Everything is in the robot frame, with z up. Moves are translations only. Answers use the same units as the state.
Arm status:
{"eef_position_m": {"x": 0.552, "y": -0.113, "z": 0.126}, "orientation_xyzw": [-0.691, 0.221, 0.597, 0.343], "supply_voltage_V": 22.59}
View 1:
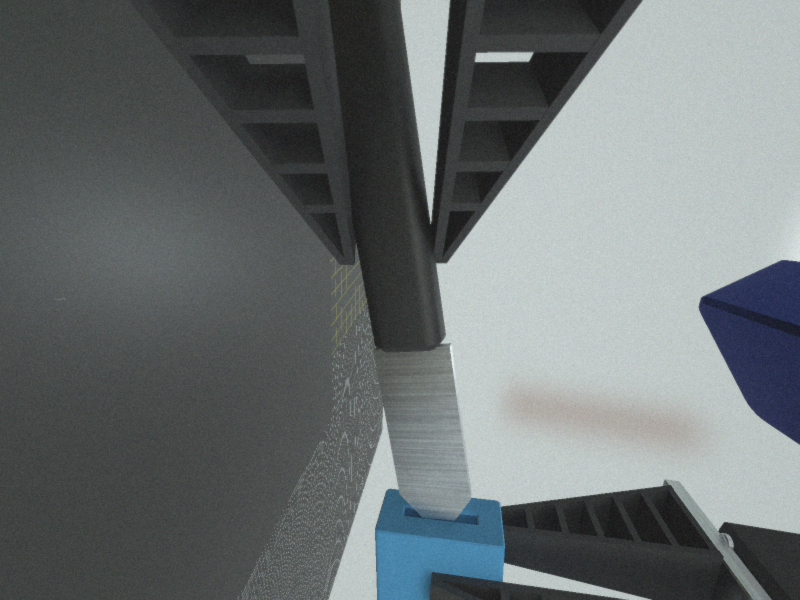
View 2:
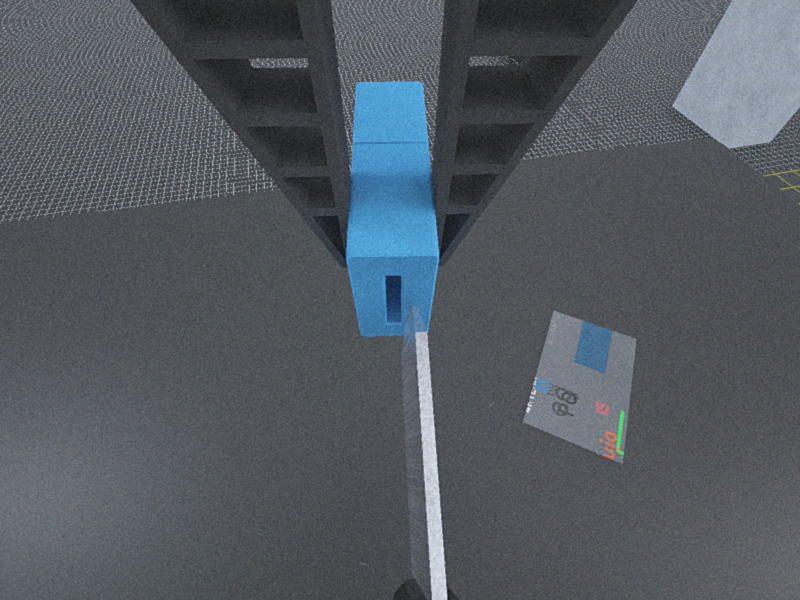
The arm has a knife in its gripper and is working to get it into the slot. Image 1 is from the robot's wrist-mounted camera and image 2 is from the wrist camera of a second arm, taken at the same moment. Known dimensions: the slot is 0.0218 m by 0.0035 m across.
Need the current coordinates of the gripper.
{"x": 0.552, "y": -0.113, "z": 0.126}
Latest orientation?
[-0.691, 0.221, 0.597, 0.343]
